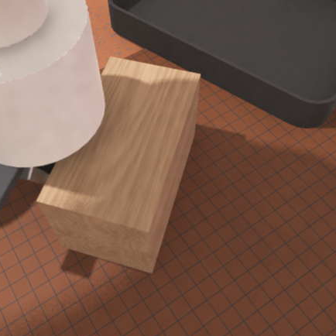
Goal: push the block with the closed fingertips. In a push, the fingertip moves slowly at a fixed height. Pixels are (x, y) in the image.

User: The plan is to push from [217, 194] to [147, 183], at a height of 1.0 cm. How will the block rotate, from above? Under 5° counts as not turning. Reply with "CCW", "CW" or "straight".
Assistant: straight

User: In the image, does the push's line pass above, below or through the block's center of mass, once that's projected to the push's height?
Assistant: Through it

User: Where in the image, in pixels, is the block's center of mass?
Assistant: [130, 161]

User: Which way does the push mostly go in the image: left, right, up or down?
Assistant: left
